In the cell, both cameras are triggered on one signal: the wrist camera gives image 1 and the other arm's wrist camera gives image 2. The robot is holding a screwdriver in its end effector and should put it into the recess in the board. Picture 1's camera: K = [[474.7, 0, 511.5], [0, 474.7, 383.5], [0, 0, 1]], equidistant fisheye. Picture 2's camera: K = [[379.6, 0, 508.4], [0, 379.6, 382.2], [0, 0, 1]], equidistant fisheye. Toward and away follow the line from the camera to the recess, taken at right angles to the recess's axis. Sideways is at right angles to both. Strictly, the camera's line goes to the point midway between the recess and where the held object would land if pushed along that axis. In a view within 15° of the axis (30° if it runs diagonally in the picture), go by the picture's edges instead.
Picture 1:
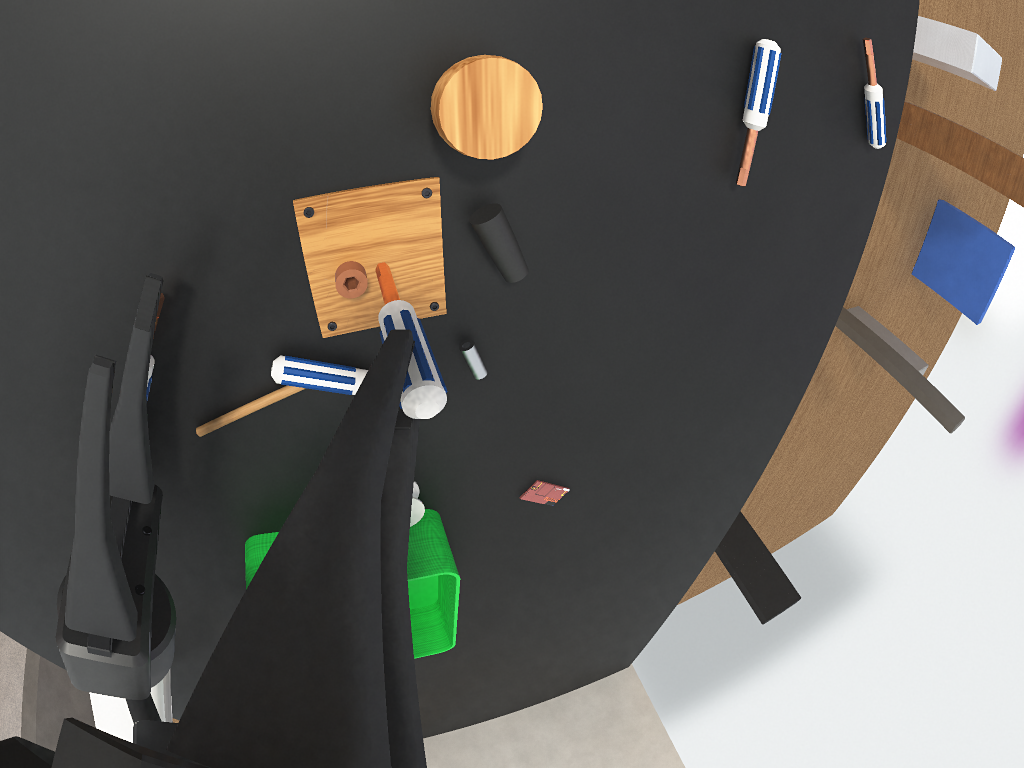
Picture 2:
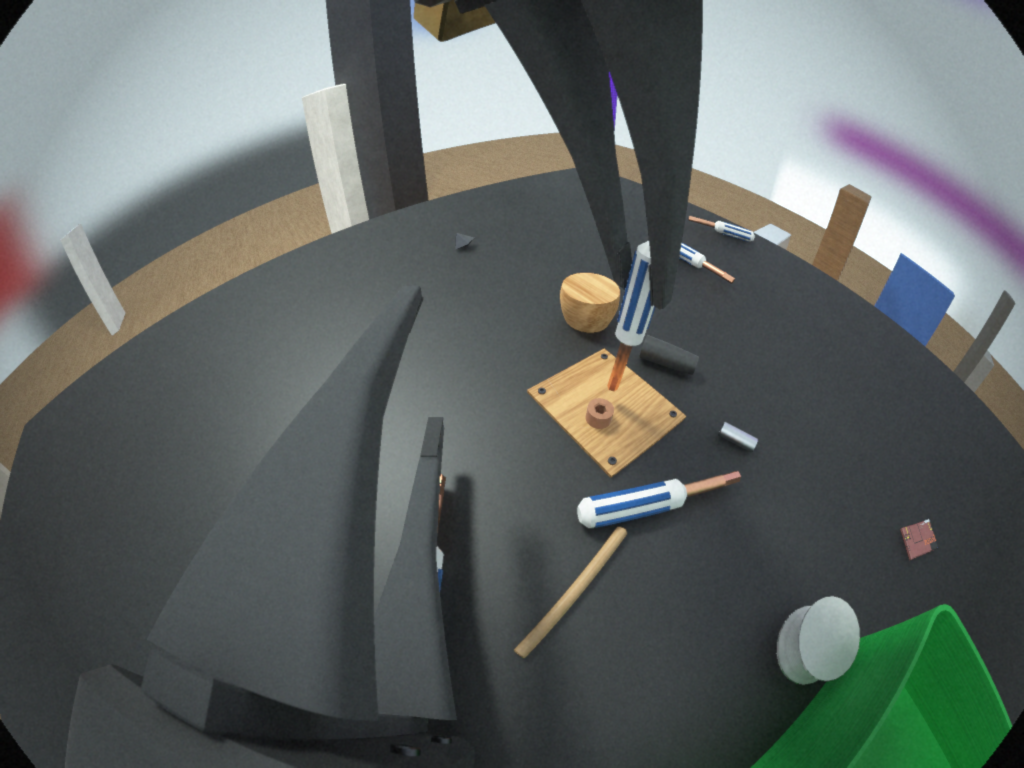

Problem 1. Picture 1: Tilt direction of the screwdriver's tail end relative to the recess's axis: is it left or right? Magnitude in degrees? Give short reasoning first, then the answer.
Tip at (382, 267)
50 mm back along its center line: (404, 341)
If it were straight, that would be at (401, 337)
The difference has a component of 2.8 px right
At about 3.16 px/mm, that's 2.8 / 3.16 = 0.9 mm
Its tail end leans asin(0.9 / 50) = 1° that way, so its tip points left
Answer: 1° right
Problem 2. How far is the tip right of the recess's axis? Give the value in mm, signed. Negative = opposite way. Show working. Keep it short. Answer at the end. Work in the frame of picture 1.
Tip at (382, 267), recess at (351, 284)
Gap along the axis ≈ 1.6 mm
Pushed straight in, it lands at (381, 266)
Its miss has a component of 33.0 px right
Scale that way ≈ 2.46 px/mm
Offset = 33.0 / 2.46 = 13.4 mm
Answer: 13.4
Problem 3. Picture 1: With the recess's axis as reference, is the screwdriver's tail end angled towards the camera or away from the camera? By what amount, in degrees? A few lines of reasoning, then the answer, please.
If it were straight, the screwdriver would be seen about 27° from end-on
It's seen about 29° from end-on
Its tail end leans 29 - 27 = 2° away from the camera, so its tip points towards the camera
Answer: 2° away
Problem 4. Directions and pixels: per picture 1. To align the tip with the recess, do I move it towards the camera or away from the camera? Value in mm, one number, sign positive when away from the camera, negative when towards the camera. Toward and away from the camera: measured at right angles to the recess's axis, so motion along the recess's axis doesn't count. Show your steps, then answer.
Picture 1: tip at (382, 267), recess at (351, 284)
Picture 2: tip at (612, 387), recess at (601, 408)
Let g be the gap along the axis, d the offset away from picture 1's camera, and s the offset to the right in picture 1
s ≈ 13.4 mm
In picture 1 it looks -4.6 mm out along the axis: 0.47 g + 0.88 d - 0.06 s = -4.6
In picture 2 it looks 11.6 mm out along the axis: 0.66 g - 0.41 d + 0.63 s = 11.6
Solving: g = 1.6 mm, d = -5.2 mm
Answer: 5.2
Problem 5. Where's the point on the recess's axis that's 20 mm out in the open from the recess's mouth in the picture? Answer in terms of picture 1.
(355, 308)
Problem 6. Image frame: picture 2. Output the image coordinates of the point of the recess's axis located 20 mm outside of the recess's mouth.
(608, 380)
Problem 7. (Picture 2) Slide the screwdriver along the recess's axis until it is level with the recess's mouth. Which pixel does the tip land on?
(611, 390)
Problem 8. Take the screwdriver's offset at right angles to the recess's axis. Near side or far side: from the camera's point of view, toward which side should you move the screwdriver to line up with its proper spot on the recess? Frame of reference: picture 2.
Near side
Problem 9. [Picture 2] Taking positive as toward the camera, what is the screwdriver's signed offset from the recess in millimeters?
-14.0 mm
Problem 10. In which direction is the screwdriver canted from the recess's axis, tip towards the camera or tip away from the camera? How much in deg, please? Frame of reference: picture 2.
1° away
